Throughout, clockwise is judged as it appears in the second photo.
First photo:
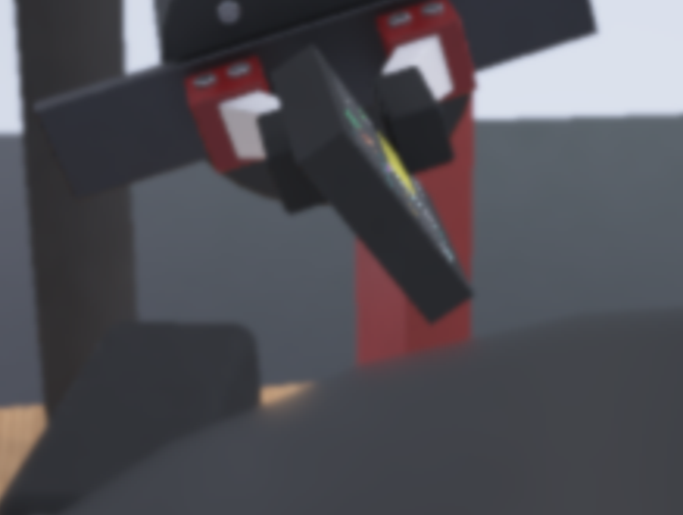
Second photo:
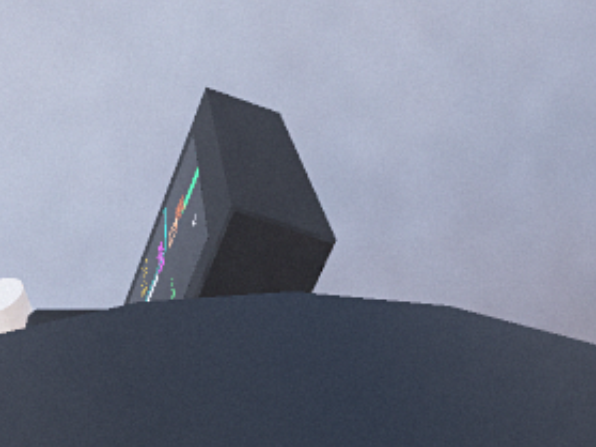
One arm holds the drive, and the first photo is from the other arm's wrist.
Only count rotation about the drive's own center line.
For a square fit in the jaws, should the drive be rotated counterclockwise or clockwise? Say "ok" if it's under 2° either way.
Counterclockwise
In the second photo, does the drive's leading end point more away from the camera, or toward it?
Away
